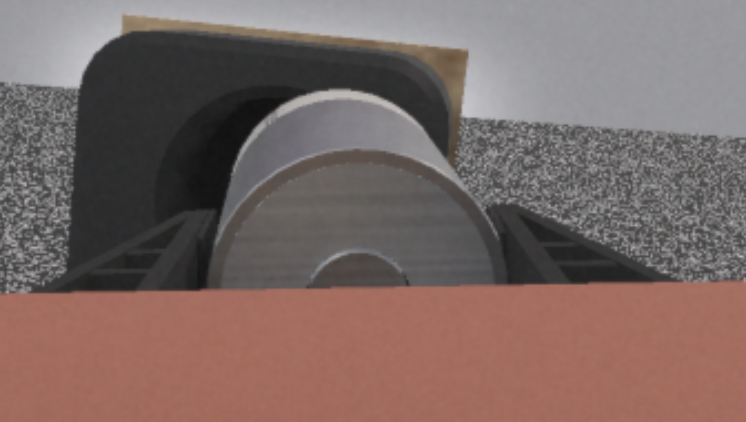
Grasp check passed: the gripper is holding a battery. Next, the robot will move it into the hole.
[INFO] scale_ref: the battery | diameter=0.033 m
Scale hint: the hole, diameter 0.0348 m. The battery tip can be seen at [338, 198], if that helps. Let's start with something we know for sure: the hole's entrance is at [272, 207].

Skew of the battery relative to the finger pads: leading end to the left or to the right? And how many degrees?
left, 2°
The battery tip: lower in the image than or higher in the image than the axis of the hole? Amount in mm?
higher, 2.7 mm
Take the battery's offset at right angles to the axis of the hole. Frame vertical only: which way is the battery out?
Toward the top
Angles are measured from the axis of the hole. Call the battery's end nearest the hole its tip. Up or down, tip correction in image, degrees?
Down 3°
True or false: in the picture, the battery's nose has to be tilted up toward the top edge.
False
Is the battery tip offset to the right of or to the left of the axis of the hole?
right
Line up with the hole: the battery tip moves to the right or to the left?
left
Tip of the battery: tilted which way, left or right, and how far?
8° to the left
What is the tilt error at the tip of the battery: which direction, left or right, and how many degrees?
Left, 8°
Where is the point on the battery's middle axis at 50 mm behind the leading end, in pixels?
[353, 275]
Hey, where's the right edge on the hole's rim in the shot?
[380, 209]
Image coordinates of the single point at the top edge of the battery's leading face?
[339, 89]
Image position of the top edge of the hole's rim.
[271, 98]
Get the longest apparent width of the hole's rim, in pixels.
217 px
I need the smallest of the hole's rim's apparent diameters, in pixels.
211 px
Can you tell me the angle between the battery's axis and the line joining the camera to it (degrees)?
10°
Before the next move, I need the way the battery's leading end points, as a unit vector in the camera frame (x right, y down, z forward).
[-0.01, -0.23, 0.97]
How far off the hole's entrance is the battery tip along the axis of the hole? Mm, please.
Hard to tell when looking along the axis: about 0 to 14 mm. A side view would settle it.
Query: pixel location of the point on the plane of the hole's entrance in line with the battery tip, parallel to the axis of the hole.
[343, 191]
